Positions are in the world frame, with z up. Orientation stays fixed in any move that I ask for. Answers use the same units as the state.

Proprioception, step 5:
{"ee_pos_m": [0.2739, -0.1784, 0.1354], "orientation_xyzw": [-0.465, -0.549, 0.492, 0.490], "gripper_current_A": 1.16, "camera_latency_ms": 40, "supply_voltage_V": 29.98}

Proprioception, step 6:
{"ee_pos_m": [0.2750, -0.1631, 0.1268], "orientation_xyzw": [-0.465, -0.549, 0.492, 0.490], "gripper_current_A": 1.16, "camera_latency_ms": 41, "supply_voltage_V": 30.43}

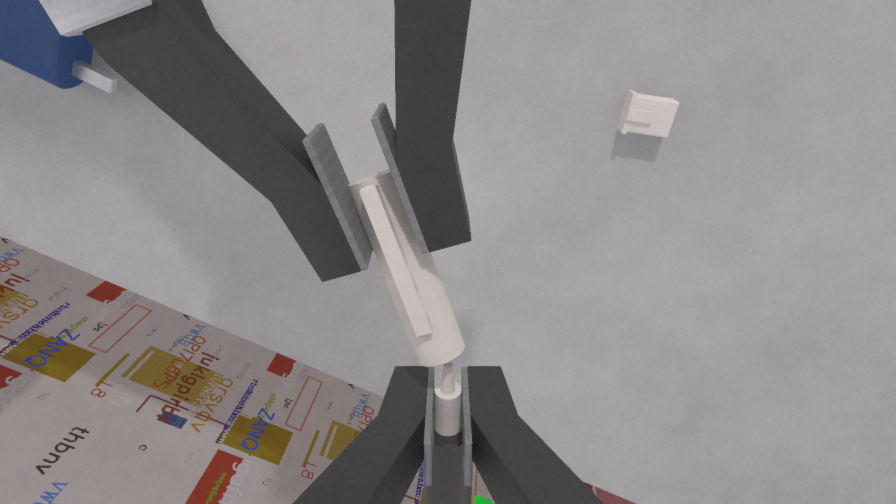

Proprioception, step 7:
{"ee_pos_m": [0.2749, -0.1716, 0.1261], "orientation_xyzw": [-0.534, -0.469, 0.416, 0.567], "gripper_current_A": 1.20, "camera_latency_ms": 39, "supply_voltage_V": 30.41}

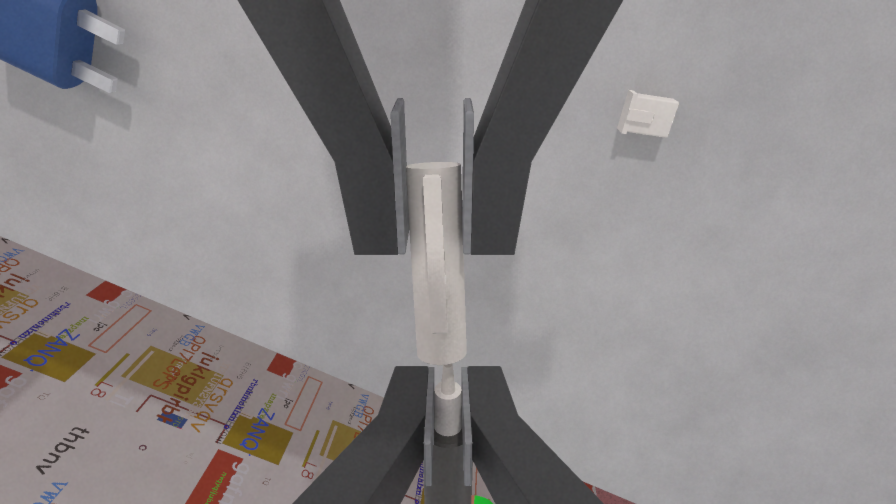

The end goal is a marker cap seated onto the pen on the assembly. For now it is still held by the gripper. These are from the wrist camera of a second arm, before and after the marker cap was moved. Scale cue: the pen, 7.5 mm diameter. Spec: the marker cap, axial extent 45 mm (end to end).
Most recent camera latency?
39 ms

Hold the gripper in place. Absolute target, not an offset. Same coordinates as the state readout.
[0.2749, -0.1716, 0.1261]
